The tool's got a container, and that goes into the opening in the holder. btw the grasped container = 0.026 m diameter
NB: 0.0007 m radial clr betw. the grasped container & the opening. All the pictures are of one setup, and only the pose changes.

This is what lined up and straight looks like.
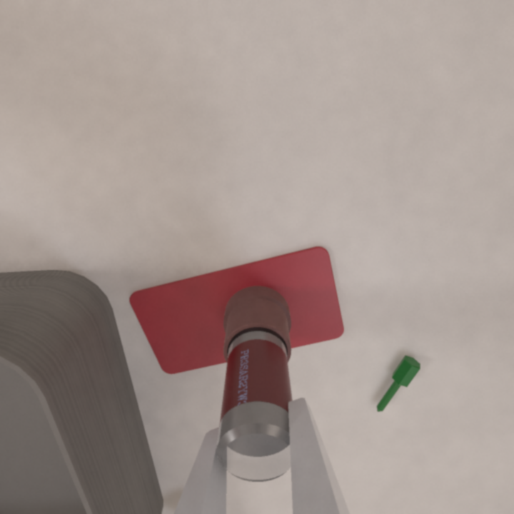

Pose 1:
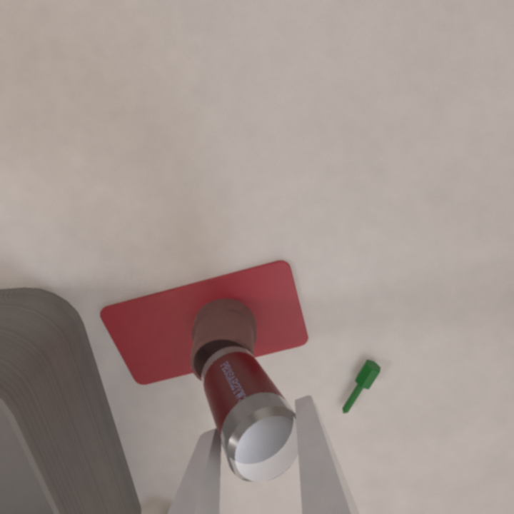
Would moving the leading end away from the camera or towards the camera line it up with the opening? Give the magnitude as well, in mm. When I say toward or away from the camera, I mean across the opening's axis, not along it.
Away, 1.8 mm

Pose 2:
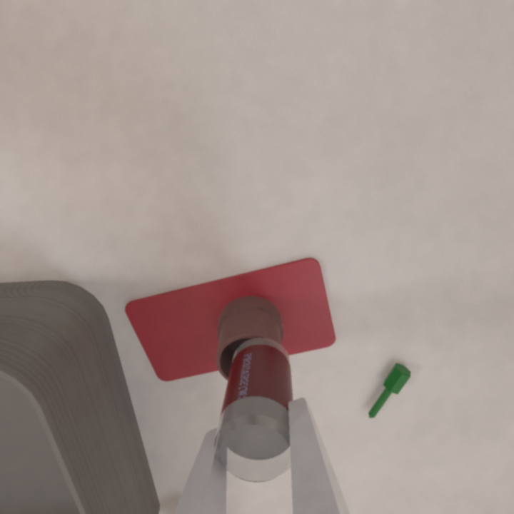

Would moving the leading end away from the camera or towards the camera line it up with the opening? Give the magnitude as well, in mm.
Away, 2.1 mm

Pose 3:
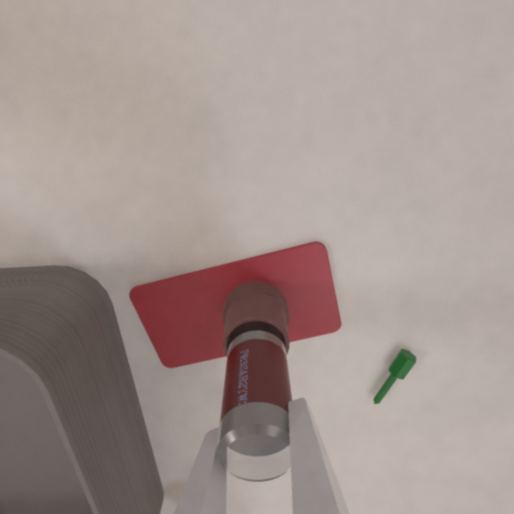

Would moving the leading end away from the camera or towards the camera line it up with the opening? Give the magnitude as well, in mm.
Towards, 0.7 mm

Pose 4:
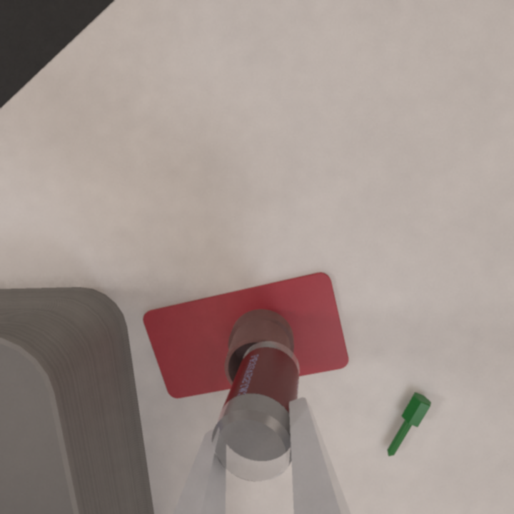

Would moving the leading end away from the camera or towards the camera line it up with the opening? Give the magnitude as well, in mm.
Away, 3.7 mm

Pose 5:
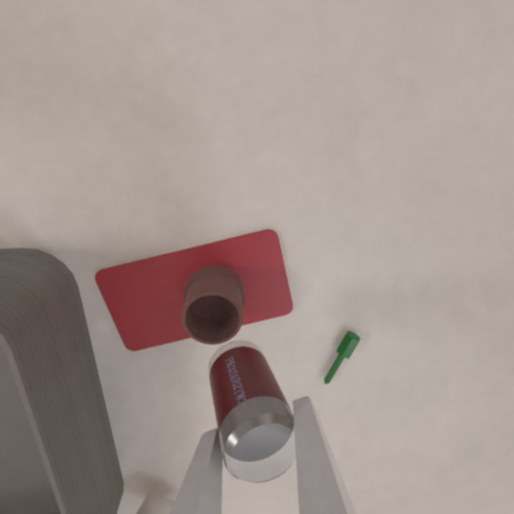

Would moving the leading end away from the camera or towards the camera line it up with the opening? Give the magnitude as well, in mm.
Towards, 9.2 mm

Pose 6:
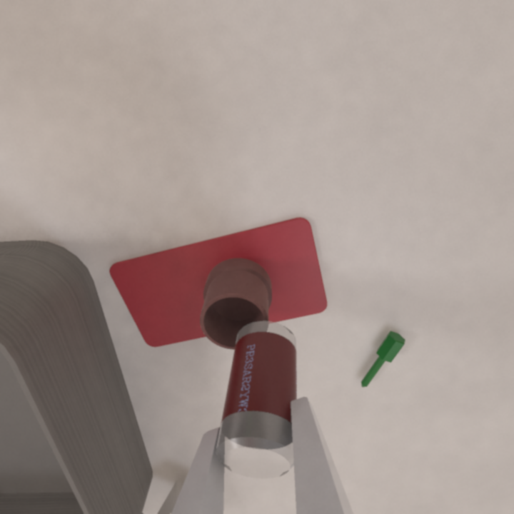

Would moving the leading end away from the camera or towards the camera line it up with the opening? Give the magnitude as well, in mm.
Towards, 3.6 mm

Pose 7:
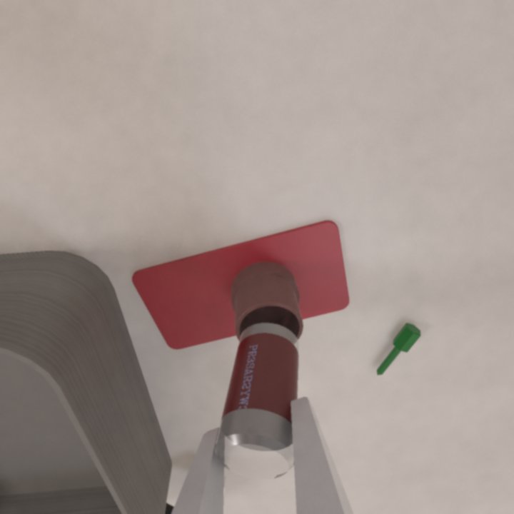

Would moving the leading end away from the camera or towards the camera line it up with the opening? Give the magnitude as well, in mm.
Towards, 1.8 mm
